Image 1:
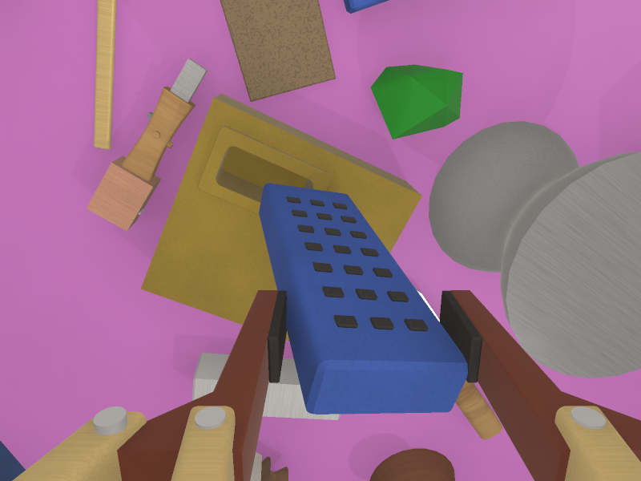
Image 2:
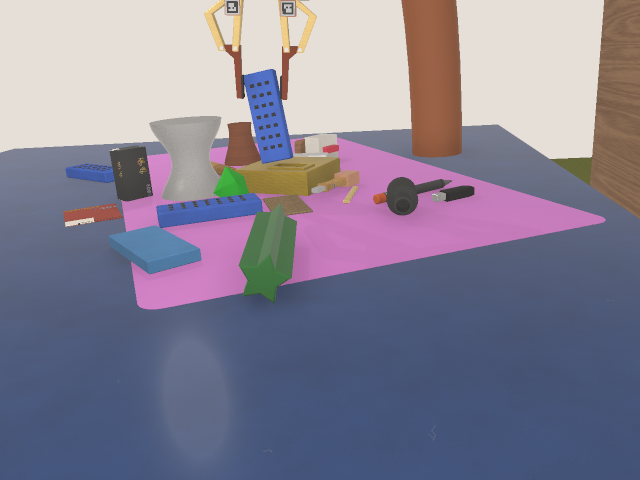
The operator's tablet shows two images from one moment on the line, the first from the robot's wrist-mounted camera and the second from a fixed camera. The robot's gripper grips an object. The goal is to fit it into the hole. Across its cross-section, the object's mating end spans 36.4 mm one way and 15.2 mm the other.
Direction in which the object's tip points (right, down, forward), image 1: [-0.22, -0.46, 0.86]

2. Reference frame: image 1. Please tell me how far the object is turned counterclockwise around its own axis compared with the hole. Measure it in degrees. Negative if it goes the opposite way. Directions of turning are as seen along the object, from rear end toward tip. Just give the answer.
13

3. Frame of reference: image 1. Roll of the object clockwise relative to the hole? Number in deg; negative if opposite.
-13
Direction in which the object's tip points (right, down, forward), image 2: [0.20, 0.96, 0.18]
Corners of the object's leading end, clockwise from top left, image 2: (262, 163), (266, 162), (292, 157), (289, 158)
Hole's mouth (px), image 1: (265, 182)

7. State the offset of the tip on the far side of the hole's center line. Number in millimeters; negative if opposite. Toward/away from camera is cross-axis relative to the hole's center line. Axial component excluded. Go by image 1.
9
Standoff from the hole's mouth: 4 mm

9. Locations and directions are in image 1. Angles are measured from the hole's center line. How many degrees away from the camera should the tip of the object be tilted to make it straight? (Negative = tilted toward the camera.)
7°
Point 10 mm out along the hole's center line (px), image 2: (290, 156)
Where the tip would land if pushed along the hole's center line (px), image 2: (278, 164)
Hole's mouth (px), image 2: (291, 165)
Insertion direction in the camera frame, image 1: [-0.09, -0.36, 0.93]

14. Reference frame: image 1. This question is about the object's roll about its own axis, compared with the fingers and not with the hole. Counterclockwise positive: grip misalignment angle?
-13°
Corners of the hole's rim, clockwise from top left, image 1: (229, 143), (316, 182), (299, 219), (213, 182)
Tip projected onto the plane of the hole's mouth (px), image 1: (303, 201)
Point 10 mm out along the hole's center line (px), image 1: (264, 188)

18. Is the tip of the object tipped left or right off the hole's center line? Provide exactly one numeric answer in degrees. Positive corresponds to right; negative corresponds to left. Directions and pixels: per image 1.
-8
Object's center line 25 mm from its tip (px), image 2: (273, 139)
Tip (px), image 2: (277, 160)
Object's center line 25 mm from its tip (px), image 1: (317, 231)
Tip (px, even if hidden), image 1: (304, 204)

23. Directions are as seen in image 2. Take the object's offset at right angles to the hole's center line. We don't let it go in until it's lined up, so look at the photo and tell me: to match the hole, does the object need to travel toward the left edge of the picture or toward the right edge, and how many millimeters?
Toward the right edge, 15 mm

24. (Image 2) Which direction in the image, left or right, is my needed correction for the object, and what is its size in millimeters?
Right, 15 mm

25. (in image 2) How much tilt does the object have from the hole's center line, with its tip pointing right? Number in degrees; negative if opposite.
7

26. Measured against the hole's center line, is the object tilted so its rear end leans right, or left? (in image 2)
Left
